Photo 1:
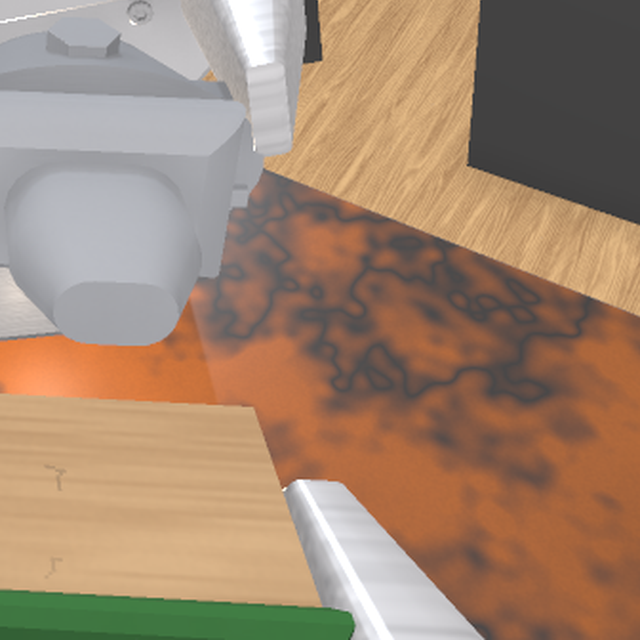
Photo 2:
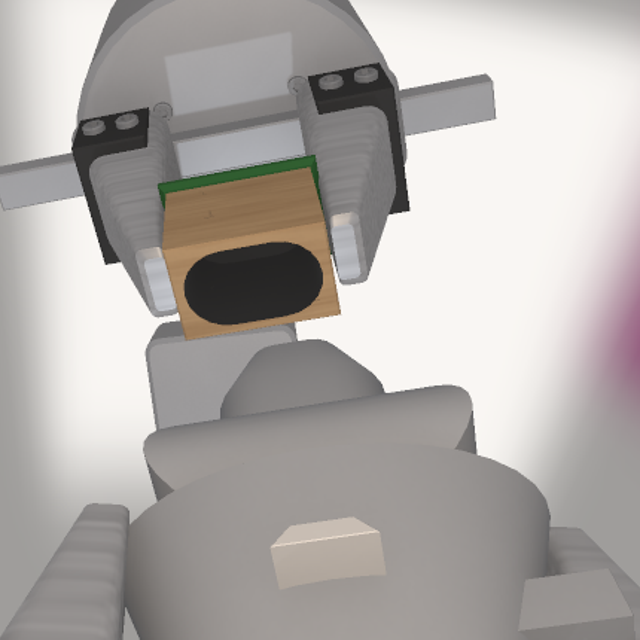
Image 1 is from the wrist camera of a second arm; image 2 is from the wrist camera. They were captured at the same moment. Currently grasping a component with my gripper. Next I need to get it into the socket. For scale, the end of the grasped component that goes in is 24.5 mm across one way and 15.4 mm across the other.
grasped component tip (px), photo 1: [115, 314]

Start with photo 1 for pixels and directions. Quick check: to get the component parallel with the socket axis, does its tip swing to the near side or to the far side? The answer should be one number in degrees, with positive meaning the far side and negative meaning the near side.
+1

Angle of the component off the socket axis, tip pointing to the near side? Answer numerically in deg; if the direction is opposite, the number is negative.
+1
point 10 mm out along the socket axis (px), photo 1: [82, 393]
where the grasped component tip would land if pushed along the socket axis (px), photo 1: [146, 453]

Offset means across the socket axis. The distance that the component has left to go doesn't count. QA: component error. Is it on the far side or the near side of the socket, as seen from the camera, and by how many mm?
Near side, 1.2 mm

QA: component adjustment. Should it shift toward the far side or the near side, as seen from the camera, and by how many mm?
Far side, 1.2 mm
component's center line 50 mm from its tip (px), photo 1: [70, 100]
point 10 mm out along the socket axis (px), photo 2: [256, 318]

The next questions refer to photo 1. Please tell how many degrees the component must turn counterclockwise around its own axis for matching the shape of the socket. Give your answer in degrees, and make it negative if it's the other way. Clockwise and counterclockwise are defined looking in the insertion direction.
+1

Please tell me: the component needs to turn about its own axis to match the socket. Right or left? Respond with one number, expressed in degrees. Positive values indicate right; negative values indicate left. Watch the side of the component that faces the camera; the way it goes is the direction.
+1

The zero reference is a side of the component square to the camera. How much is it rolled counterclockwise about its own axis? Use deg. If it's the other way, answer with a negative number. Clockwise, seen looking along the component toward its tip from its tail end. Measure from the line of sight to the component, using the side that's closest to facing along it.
+15
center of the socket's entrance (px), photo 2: [253, 284]

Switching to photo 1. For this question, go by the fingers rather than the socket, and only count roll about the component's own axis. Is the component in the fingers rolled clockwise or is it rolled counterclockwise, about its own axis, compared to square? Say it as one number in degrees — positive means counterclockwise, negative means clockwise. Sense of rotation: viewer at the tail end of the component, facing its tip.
+14
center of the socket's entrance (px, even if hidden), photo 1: [94, 469]
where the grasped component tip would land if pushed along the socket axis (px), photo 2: [283, 291]
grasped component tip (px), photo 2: [295, 366]
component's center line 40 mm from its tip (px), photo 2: [336, 599]

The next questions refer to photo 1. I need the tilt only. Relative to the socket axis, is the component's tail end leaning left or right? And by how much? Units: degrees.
0°
